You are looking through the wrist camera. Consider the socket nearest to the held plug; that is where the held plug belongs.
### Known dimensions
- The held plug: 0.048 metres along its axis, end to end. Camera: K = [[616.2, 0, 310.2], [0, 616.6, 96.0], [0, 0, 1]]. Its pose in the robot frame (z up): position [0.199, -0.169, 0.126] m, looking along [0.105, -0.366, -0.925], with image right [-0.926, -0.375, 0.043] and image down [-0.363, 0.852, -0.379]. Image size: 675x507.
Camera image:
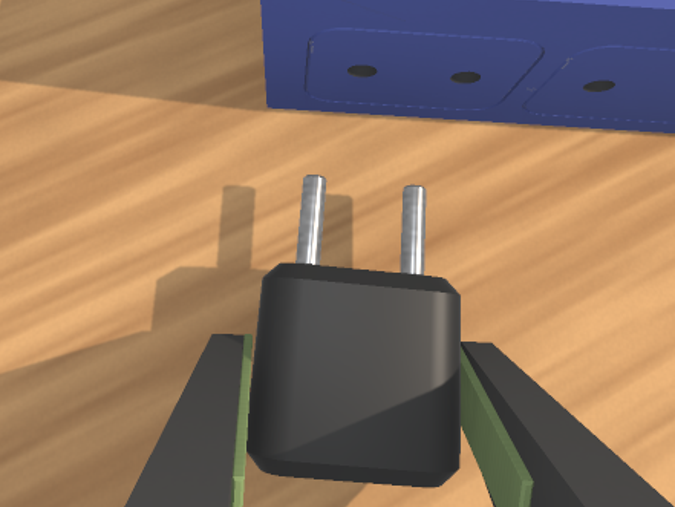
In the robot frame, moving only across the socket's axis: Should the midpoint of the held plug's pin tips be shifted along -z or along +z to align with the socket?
+z

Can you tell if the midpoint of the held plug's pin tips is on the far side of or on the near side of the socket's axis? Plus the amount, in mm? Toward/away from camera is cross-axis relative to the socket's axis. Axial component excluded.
10.2 mm to the far side

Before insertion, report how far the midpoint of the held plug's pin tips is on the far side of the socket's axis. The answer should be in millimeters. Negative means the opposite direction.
10.2

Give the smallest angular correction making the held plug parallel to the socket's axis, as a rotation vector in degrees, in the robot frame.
[3, 1, 2]

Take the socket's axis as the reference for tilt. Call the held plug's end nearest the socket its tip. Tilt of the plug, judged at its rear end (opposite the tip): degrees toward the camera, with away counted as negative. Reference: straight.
-3°

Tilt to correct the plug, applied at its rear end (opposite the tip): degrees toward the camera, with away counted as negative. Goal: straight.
3°

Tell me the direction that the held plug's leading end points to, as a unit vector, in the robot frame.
[0.30, -0.95, 0.05]

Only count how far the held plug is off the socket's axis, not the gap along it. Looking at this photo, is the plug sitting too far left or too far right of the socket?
It's sitting too far left.

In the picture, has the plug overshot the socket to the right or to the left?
It has overshot to the left.

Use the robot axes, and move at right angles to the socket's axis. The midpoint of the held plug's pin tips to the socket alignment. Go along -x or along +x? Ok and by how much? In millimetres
6.8 mm -x

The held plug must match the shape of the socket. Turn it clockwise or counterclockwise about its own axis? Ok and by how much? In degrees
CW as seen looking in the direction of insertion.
3° counterclockwise

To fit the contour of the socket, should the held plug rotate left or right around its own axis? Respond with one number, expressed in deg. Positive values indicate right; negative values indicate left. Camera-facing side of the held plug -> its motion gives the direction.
-3

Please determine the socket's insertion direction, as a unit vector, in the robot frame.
[0.33, -0.94, 0.00]

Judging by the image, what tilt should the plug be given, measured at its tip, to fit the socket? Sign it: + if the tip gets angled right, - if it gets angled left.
-2°

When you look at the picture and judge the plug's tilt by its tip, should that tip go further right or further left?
The tip should go further left.

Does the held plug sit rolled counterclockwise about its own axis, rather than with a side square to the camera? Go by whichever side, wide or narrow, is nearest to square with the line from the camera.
no

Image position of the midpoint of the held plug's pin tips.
(365, 181)

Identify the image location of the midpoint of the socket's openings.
(413, 74)

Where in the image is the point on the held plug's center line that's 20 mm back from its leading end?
(358, 292)

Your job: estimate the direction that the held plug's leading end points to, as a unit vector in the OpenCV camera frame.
[0.09, -0.94, 0.33]

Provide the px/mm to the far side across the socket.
2.3

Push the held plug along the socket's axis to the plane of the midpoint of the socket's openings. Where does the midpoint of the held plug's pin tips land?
(366, 95)
